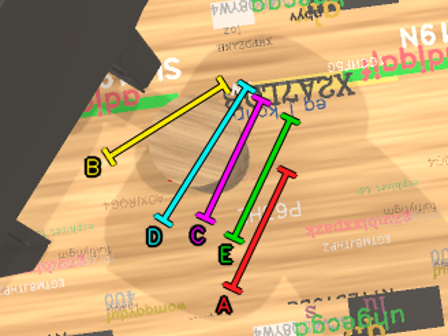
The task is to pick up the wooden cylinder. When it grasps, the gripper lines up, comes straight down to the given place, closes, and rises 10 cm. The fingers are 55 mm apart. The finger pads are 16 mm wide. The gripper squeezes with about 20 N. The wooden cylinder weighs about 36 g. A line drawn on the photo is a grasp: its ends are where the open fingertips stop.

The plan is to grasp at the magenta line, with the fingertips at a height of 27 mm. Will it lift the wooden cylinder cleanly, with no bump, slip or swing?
Yes
